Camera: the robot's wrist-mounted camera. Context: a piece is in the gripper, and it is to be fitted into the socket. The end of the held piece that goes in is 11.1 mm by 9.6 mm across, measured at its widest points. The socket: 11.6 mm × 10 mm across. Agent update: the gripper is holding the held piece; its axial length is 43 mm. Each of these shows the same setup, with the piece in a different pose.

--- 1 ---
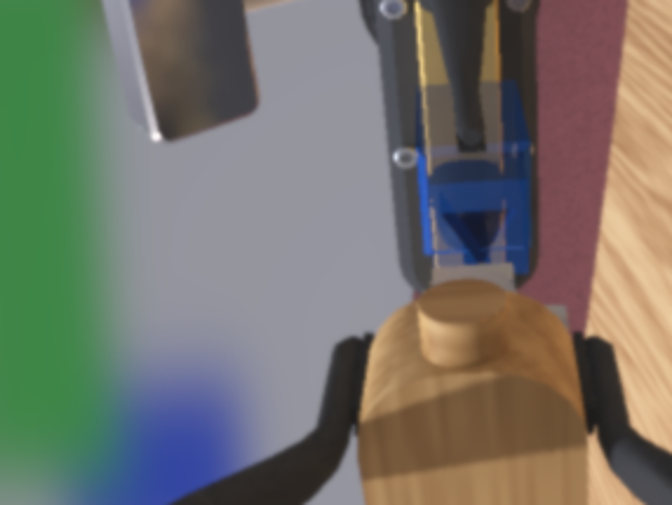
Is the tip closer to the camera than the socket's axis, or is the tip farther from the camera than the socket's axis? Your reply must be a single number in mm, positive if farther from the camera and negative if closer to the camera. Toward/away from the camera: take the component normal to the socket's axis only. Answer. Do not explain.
+1.5
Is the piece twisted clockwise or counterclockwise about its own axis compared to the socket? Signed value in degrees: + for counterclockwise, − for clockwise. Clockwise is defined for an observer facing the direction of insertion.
+1
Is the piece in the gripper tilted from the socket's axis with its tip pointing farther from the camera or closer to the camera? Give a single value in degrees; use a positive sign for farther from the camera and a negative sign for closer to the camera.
+4
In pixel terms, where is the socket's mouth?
[479, 230]

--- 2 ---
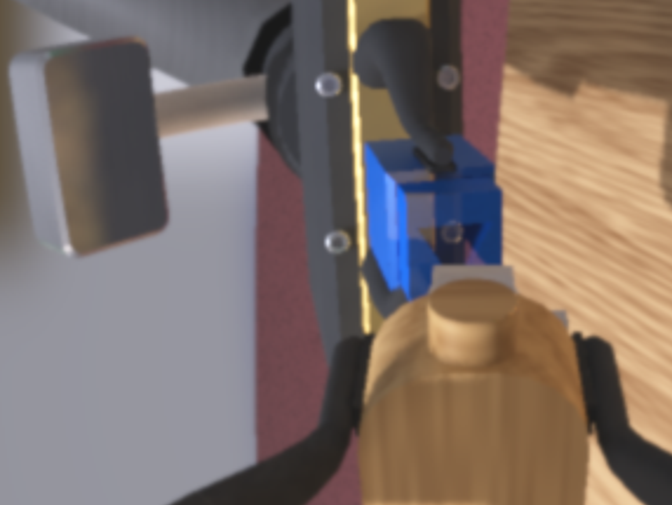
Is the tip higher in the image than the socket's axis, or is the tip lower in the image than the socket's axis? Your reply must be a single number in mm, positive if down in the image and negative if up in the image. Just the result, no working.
+2.2
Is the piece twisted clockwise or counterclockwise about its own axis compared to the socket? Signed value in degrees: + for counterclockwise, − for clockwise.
+1
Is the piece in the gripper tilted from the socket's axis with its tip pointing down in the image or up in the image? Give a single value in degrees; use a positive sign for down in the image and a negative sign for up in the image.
-10
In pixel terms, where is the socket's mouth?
[455, 246]

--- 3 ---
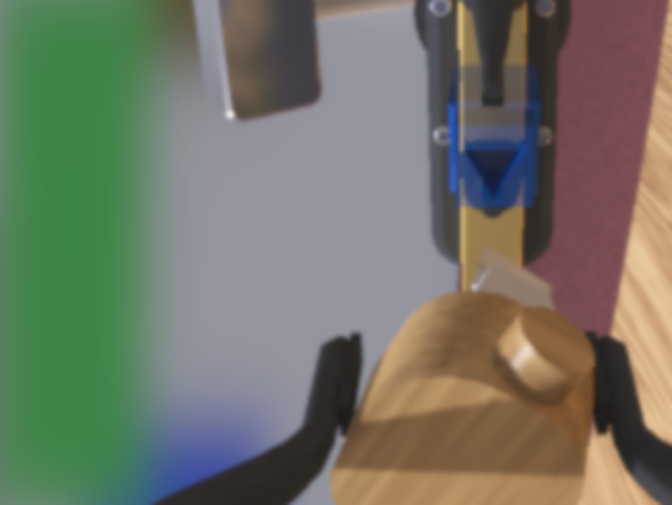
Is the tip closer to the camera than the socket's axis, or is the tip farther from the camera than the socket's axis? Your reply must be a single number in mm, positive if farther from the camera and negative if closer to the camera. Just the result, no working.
-3.6
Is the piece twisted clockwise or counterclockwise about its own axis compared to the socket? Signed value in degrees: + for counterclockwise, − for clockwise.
-31
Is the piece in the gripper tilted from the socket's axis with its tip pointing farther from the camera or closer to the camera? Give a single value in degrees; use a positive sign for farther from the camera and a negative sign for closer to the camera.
-2
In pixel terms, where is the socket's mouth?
[494, 166]

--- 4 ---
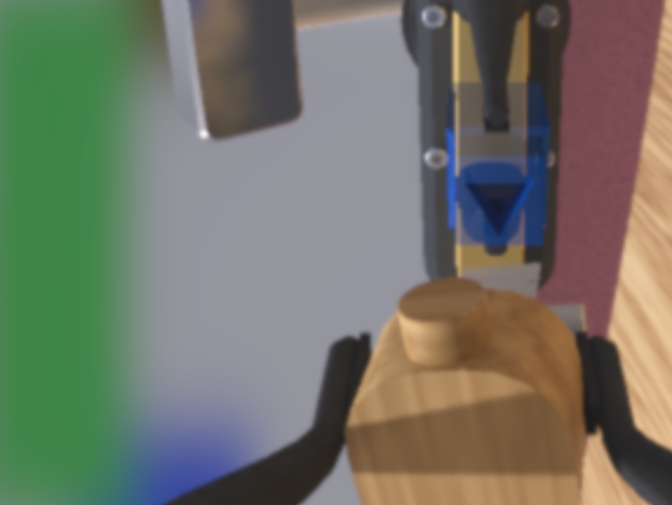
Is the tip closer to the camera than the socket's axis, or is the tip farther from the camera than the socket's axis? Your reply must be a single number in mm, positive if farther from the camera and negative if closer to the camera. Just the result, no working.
-0.1
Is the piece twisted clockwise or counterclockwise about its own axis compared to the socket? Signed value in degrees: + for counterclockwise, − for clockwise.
+9
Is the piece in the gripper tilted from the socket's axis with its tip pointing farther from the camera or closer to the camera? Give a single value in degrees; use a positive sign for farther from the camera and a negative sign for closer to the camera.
+1
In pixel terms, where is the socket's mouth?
[499, 201]

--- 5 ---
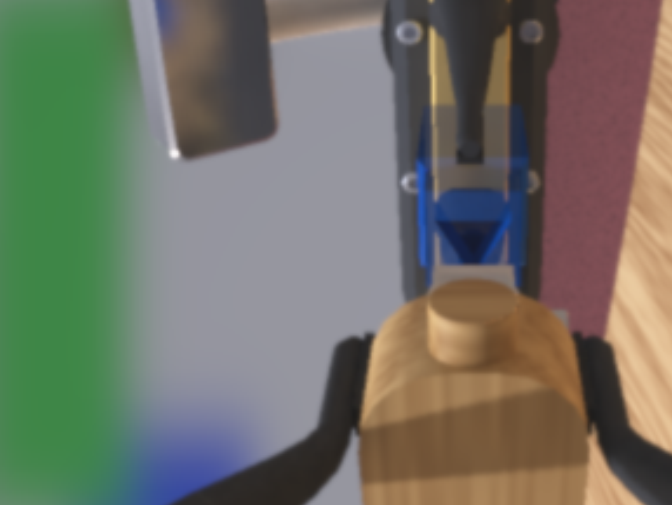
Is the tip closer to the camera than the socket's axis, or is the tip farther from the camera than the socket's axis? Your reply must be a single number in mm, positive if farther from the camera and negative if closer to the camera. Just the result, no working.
0.0
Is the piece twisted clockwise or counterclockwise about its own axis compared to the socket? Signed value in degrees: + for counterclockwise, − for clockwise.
0
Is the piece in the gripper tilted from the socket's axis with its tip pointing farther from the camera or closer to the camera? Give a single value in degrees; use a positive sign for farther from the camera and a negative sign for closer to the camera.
0
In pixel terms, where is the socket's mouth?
[473, 240]
